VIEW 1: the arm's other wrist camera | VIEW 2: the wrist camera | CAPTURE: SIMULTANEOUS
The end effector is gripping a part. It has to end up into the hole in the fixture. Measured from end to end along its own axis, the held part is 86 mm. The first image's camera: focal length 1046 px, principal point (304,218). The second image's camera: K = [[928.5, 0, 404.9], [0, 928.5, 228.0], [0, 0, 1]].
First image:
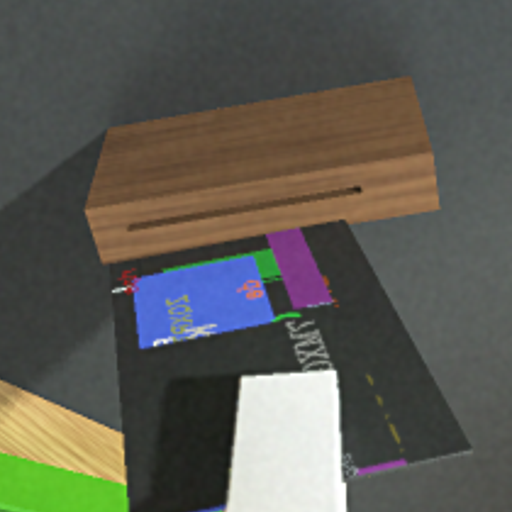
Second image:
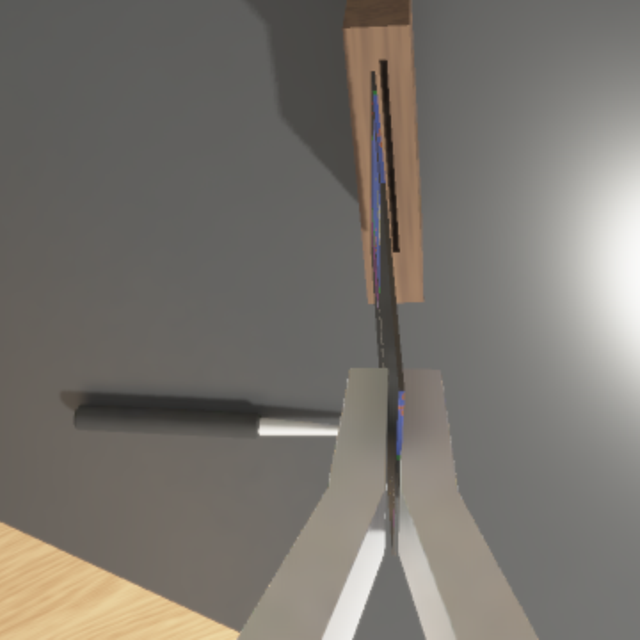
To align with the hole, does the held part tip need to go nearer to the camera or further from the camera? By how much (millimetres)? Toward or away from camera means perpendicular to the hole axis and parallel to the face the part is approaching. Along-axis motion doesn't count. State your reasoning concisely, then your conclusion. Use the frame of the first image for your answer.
The first image: tip at (229,242), hole at (243,209)
The second image: tip at (372,164), hole at (390,162)
Let g be the gap along the axis, d the offset away from the first image's camera, and s the offset to the right in the first image
s ≈ -2.8 mm
In the first image it looks 7.7 mm out along the axis: 0.51 g + 0.86 d + 0.01 s = 7.7
In the second image it looks -4.2 mm across the axis (right is positive): -0.99 d - 0.16 s = -4.2
Solving: g = 7.2 mm, d = 4.7 mm
Final answer: nearer, 4.7 mm
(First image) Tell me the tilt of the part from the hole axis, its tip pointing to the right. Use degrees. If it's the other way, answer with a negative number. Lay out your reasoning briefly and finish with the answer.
Tip at (229,242)
50 mm back along its center line: (266,362)
If it were straight, that would be at (220,388)
The difference has a component of 44.1 px to the right
At about 5.43 px/mm, that's 44.1 / 5.43 = 8.1 mm
Its rear end leans asin(8.1 / 50) = 9° that way, so its tip points to the left
Final answer: -9
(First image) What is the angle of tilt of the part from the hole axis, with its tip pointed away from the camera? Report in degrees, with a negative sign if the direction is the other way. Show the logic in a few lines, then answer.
Tip at (229,242)
50 mm back along its center line: (266,362)
If it were straight, that would be at (220,388)
The difference has a component of 24.1 px nearer to the camera
At about 4.2 px/mm, that's 24.1 / 4.2 = 5.7 mm
Its rear end leans asin(5.7 / 50) = 7° that way, so its tip points further from the camera
Final answer: 7
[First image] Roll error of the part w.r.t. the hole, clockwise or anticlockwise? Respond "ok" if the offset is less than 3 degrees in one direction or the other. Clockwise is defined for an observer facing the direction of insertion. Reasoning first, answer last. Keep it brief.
Across its tip, its midline runs from (116,264) to (339,221)
Matched to the hole, that would run from (118,271) to (338,214)
So it's rolled about 4° clockwise
Final answer: clockwise
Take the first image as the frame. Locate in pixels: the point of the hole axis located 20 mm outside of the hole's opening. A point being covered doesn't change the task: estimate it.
(241,257)
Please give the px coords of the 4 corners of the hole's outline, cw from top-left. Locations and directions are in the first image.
(127,224), (358,186), (360,193), (129,231)
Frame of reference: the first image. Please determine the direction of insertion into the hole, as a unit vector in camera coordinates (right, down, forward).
[-0.03, -0.52, 0.85]
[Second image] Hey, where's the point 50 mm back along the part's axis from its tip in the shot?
(385,324)
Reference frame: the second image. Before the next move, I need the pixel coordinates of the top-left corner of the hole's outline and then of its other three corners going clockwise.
(379,61), (387,61), (399,250), (392,251)
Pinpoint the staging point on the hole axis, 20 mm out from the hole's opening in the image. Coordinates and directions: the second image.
(388,205)
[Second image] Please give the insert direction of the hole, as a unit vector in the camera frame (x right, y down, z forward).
[0.00, -0.56, 0.83]
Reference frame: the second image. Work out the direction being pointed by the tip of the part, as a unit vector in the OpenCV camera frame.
[-0.08, -0.70, 0.71]
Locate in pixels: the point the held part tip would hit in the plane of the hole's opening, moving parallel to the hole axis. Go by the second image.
(373,149)
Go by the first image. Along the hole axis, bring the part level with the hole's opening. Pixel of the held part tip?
(230,225)
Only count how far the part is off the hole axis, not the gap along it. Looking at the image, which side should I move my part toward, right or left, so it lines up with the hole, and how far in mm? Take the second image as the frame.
Right, 4.3 mm
